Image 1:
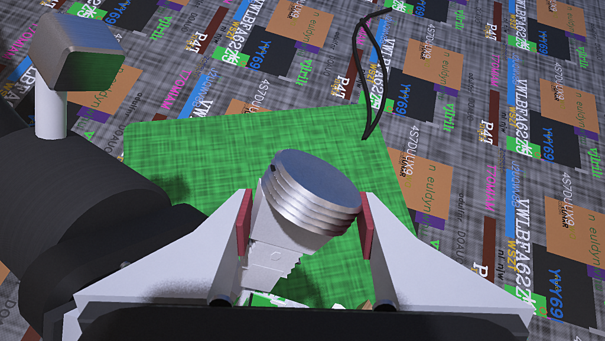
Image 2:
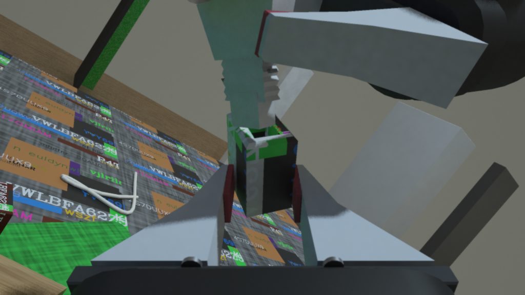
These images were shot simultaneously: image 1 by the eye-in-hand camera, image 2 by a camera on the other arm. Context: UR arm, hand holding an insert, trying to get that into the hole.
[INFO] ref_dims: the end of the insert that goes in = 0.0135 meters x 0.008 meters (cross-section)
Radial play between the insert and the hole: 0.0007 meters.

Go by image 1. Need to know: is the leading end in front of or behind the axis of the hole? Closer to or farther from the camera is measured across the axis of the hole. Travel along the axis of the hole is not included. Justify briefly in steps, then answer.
Image 1: leading end at (253, 281), hole at (264, 305)
Image 2: leading end at (253, 125), hole at (260, 126)
Let g be the gap along the axis, d the offset away from image 1's camera, and s the offset to the right in image 1
s ≈ -6.3 mm
In image 1 it looks 7.9 mm out along the axis: 0.76 g + 0.65 d + 0.02 s = 7.9
In image 2 it looks 0.3 mm out along the axis: 0.88 g - 0.24 d + 0.41 s = 0.3
Solving: g = 5.0 mm, d = 6.5 mm
So: behind

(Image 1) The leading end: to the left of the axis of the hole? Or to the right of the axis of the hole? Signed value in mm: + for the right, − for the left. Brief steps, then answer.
Leading end at (253, 281), hole at (264, 305)
Gap along the axis ≈ 5.0 mm
Pushed straight in, it lands at (251, 291)
Its miss has a component of 16.0 px to the left
Scale that way ≈ 2.53 px/mm
Offset = 16.0 / 2.53 = 6.3 mm
So: -6.3

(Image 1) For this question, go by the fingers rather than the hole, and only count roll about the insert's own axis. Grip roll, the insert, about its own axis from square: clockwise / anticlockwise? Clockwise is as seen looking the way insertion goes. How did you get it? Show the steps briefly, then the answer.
Across its leading end, its midline runs from (238, 278) to (267, 284)
Square in the fingers, that would run from (238, 275) to (267, 288)
So it's rolled about 15° anticlockwise
So: anticlockwise

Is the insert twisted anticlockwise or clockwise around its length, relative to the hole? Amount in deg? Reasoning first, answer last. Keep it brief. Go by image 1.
Across its leading end, its midline runs from (238, 278) to (267, 284)
Matched to the hole, that would run from (239, 273) to (266, 290)
So it's rolled about 28° anticlockwise
So: 28° anticlockwise

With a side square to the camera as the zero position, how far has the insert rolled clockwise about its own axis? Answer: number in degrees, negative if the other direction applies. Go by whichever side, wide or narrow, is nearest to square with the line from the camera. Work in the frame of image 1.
-30

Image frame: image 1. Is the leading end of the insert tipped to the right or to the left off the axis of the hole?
left

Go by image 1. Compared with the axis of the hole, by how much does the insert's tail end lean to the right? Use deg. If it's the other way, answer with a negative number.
18

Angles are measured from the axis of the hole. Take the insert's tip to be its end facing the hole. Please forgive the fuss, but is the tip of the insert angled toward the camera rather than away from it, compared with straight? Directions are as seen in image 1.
No

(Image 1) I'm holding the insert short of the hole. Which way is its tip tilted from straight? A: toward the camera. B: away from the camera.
B
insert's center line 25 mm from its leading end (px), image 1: (282, 236)
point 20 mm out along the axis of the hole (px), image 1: (273, 262)
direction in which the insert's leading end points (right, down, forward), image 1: [-0.49, 0.79, 0.38]
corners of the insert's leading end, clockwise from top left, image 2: (233, 126), (248, 122), (274, 125), (259, 129)
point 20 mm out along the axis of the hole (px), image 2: (261, 76)
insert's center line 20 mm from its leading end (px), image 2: (248, 67)
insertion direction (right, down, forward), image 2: [-0.02, 0.85, 0.53]
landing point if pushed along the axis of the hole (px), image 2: (253, 138)
